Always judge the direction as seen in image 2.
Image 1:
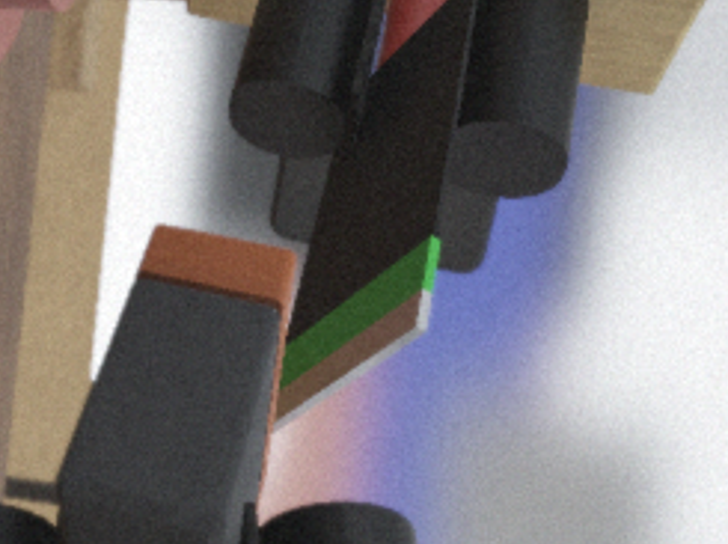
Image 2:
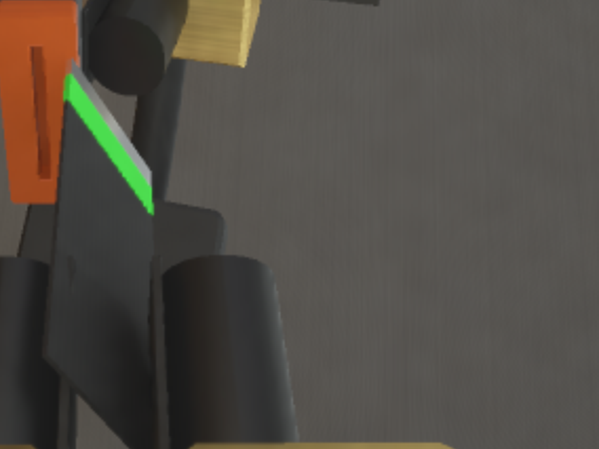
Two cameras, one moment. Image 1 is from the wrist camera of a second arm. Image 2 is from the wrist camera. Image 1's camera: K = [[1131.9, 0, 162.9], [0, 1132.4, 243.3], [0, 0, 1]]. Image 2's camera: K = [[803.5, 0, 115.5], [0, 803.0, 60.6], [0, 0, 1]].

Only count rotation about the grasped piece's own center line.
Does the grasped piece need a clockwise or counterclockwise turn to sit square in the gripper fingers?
clockwise

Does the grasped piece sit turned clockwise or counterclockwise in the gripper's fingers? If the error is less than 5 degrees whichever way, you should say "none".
counterclockwise
